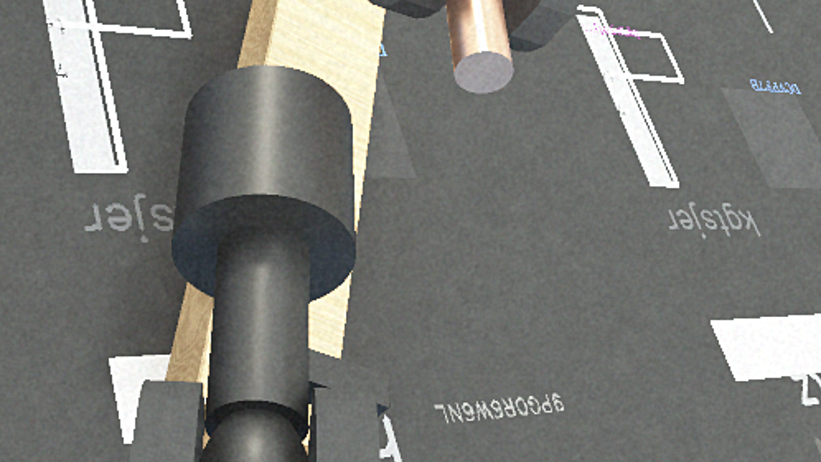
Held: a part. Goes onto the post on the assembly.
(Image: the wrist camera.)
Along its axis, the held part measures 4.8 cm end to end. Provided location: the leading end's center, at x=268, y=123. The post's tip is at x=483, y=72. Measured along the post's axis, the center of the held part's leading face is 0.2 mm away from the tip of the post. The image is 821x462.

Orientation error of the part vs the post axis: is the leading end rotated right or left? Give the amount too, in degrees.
0°
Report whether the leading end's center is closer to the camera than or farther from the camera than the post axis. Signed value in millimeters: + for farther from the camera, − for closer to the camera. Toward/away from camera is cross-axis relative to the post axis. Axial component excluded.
5.8
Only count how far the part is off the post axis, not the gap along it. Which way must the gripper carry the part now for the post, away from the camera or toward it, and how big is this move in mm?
Toward the camera, 5.8 mm.
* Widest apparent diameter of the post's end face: 59 px
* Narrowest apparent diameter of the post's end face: 42 px
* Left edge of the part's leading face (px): x=186, y=127
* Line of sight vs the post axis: 44°
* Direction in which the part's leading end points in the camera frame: [0.05, -0.70, 0.72]
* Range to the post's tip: 12.5 cm
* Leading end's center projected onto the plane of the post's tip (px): x=268, y=122
